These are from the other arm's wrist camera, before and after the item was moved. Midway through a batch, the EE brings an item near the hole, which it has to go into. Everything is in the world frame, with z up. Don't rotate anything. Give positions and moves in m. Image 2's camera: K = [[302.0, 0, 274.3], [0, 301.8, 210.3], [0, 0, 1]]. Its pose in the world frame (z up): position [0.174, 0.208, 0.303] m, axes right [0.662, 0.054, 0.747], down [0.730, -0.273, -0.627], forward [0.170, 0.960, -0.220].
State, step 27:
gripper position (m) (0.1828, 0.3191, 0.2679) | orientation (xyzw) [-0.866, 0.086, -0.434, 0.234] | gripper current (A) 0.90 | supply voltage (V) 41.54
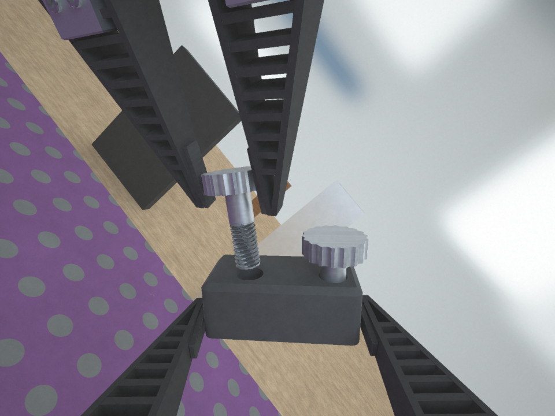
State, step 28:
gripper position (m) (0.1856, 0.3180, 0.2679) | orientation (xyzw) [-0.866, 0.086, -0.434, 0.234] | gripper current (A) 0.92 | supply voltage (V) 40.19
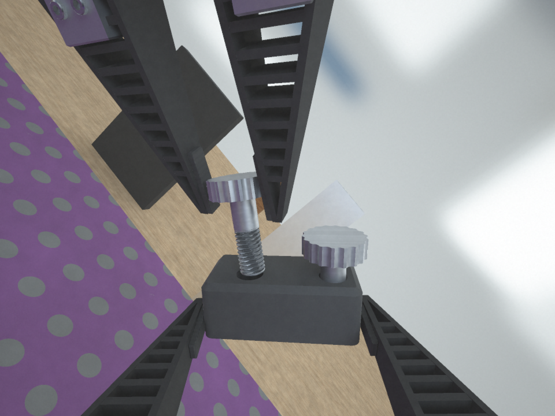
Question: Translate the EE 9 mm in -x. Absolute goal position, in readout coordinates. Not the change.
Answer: (0.1766, 0.3180, 0.2679)

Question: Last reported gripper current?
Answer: 0.92 A

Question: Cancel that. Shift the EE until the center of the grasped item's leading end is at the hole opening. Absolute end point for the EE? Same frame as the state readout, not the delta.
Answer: (0.1853, 0.3173, 0.2665)

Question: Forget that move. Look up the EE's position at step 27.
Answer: (0.1828, 0.3191, 0.2679)
